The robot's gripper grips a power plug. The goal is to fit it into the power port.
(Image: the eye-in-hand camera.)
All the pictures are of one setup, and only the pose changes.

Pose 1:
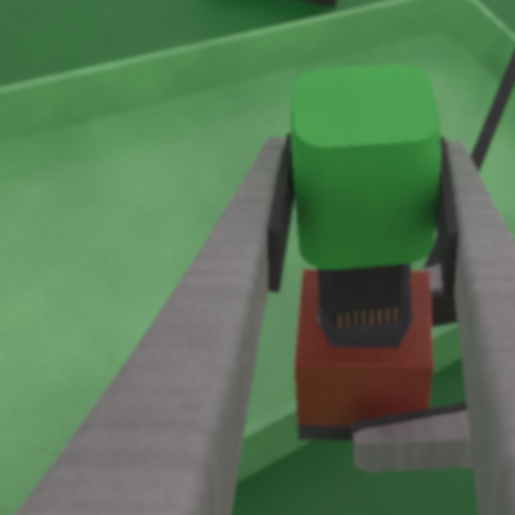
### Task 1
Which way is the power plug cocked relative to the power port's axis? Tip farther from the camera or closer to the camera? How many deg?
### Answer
Closer, 1°

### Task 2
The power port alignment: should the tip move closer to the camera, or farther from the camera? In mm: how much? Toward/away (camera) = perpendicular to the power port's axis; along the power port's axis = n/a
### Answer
Closer, 1.8 mm

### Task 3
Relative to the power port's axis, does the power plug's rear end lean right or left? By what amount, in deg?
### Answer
Left, 1°

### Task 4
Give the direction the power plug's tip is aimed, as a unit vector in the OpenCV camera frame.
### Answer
[-0.03, 0.78, 0.63]

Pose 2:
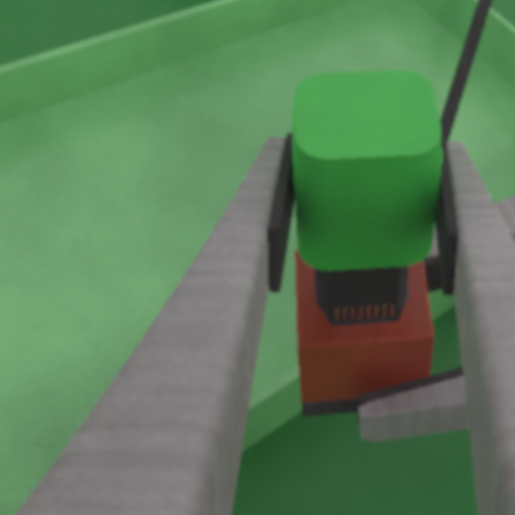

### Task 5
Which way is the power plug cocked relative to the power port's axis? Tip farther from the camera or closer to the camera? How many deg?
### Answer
0°

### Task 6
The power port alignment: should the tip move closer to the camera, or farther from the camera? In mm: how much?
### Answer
0.0 mm

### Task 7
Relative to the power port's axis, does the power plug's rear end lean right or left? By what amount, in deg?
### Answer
0°

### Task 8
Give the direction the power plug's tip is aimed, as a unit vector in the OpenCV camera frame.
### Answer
[-0.05, 0.73, 0.68]

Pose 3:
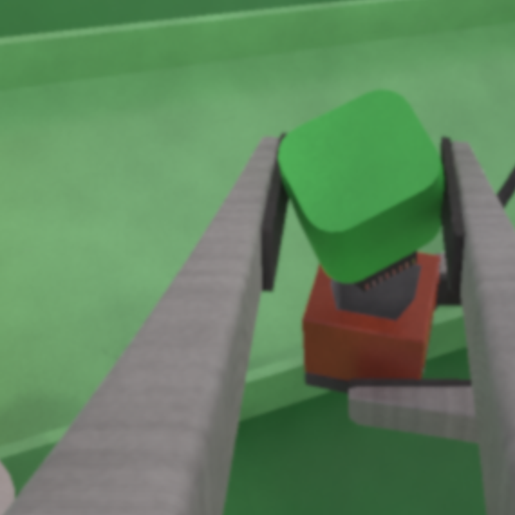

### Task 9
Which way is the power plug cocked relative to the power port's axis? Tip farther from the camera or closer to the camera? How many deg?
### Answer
Farther, 20°

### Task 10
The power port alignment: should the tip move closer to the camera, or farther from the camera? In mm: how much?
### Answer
Closer, 0.1 mm

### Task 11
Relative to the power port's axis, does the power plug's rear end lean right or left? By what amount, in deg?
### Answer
Left, 4°

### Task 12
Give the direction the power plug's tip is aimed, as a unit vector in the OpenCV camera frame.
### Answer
[0.02, 0.45, 0.89]

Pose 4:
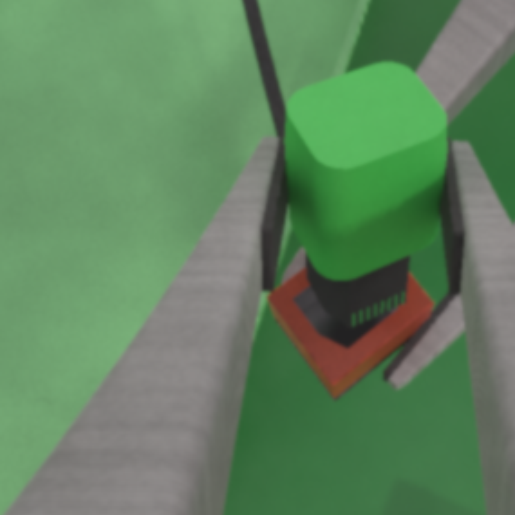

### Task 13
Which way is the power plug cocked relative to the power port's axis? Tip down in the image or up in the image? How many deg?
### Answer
Down, 21°

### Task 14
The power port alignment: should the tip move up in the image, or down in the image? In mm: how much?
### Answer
Down, 0.6 mm

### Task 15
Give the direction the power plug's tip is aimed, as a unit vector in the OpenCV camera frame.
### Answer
[-0.05, 0.73, 0.68]
